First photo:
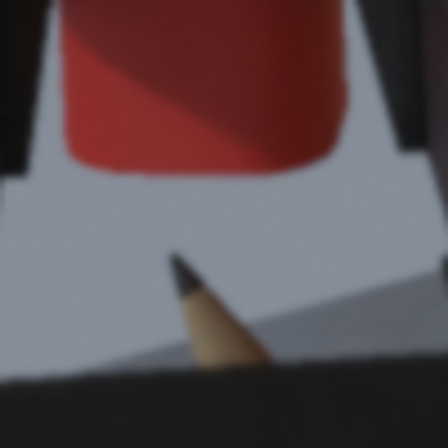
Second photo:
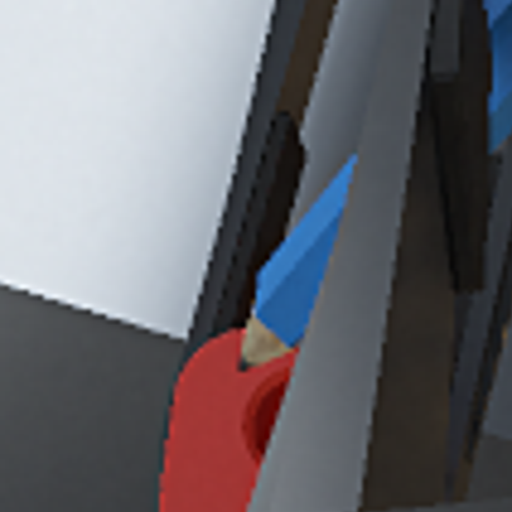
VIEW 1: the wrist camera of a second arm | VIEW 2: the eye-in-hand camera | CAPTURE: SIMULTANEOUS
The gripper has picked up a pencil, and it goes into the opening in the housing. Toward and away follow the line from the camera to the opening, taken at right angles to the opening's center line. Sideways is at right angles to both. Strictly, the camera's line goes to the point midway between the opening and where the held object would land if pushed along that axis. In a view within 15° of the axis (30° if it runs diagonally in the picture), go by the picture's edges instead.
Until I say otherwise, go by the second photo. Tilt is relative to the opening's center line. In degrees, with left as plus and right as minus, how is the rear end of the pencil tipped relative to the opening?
-30°
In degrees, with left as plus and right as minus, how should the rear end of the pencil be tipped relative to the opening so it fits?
+30°
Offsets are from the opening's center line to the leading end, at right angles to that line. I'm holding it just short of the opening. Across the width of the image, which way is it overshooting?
To the left.
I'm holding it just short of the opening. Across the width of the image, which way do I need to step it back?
To the right.
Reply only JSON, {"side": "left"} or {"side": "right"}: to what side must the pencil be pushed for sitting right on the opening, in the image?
{"side": "right"}
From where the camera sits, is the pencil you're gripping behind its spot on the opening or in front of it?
Behind
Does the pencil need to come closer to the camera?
Yes.
